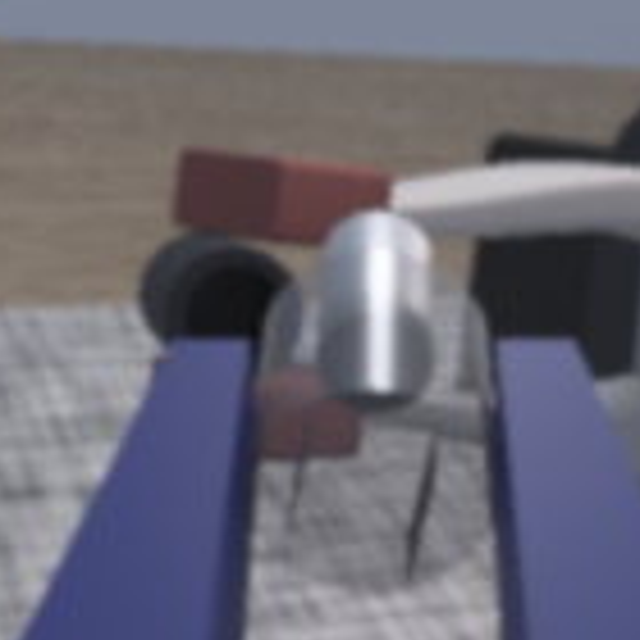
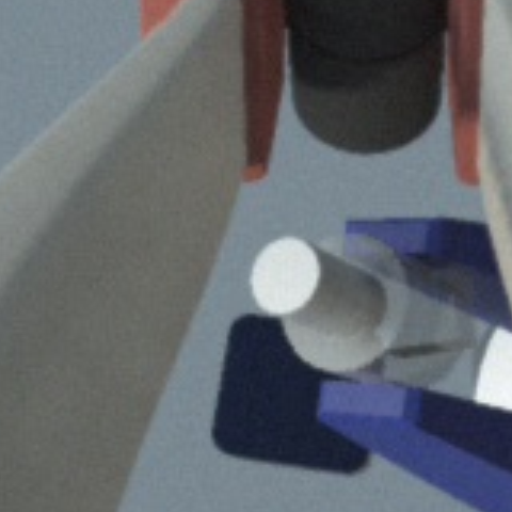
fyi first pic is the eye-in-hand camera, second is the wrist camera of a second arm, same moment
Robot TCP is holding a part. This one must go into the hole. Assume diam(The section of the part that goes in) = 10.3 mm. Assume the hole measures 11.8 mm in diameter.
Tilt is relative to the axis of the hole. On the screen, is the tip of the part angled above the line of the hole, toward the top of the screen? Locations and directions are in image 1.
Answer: Yes

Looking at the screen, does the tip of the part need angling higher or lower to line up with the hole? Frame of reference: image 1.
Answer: Lower

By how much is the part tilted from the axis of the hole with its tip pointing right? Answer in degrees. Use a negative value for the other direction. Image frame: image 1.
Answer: +15

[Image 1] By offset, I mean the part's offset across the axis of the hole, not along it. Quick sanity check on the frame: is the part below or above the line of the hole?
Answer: Above

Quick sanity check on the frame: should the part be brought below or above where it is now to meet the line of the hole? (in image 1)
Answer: Below
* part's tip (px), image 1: (376, 256)
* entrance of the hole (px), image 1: (235, 316)
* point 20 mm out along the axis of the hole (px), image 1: (271, 340)
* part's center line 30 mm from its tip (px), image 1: (373, 447)
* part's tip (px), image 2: (284, 275)
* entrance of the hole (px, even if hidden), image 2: (366, 93)
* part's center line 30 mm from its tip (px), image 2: (391, 322)
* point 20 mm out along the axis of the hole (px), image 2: (367, 187)
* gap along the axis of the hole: 30.8 mm
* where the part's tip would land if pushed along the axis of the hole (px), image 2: (267, 143)
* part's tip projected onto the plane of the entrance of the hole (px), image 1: (304, 232)

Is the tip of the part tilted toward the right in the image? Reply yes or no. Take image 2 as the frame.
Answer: no

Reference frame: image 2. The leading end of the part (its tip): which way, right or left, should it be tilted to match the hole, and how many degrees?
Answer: Right, 28°
